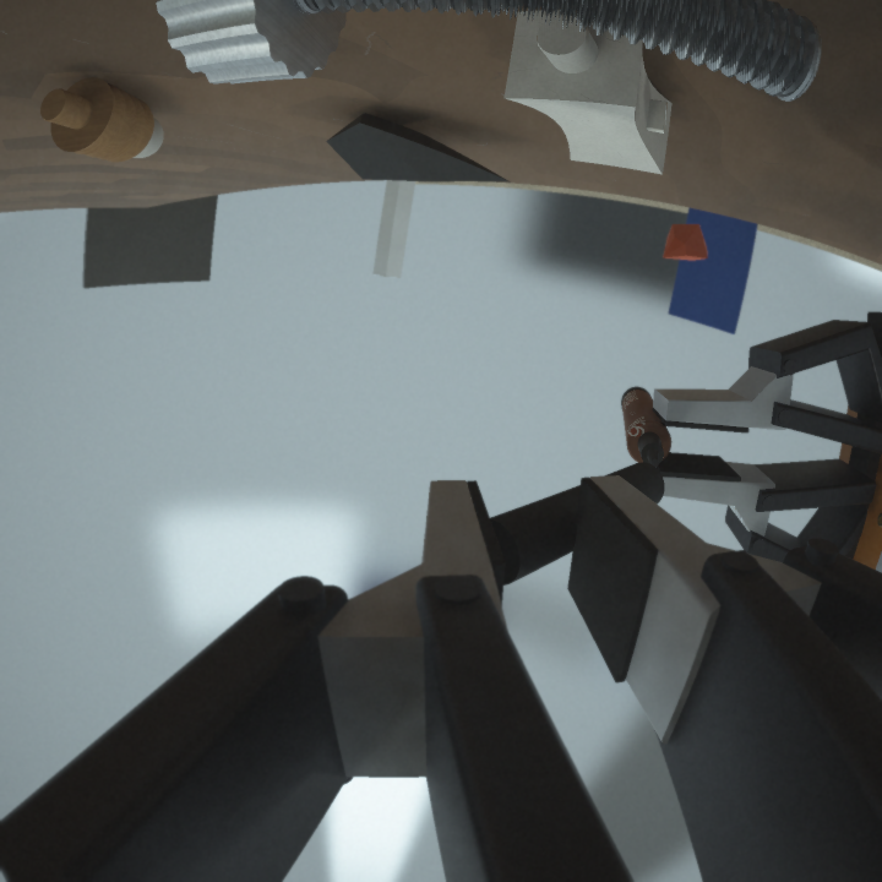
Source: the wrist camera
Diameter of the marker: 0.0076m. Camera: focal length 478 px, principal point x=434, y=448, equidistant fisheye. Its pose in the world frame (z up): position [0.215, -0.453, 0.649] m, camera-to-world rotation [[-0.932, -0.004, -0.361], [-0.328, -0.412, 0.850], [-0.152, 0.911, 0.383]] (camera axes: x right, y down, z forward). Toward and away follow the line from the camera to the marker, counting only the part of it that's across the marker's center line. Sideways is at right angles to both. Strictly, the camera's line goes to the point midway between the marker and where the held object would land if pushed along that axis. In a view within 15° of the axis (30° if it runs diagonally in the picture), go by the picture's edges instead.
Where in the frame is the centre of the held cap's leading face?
x=644, y=484

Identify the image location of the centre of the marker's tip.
x=654, y=463

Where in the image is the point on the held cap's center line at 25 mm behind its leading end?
x=592, y=509

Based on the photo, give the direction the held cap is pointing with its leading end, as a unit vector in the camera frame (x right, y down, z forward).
[0.78, -0.15, 0.61]

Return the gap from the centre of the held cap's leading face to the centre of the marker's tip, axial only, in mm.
9.5

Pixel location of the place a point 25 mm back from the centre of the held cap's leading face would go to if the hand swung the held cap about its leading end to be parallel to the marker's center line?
x=650, y=524

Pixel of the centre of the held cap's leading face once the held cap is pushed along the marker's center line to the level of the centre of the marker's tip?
x=642, y=473

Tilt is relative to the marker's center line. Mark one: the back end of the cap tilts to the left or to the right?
left

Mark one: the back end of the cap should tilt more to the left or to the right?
right

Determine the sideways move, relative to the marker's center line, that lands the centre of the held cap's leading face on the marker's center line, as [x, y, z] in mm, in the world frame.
[-2.0, -1.4, -3.8]

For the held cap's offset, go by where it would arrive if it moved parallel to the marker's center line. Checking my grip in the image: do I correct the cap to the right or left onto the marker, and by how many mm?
Right, 4.0 mm

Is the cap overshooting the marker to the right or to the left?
left

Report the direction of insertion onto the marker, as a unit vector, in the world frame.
[-0.65, 0.76, 0.06]

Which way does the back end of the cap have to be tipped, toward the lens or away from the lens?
Away from the lens

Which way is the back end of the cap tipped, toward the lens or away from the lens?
Toward the lens

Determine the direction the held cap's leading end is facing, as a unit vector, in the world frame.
[-0.95, 0.32, -0.03]
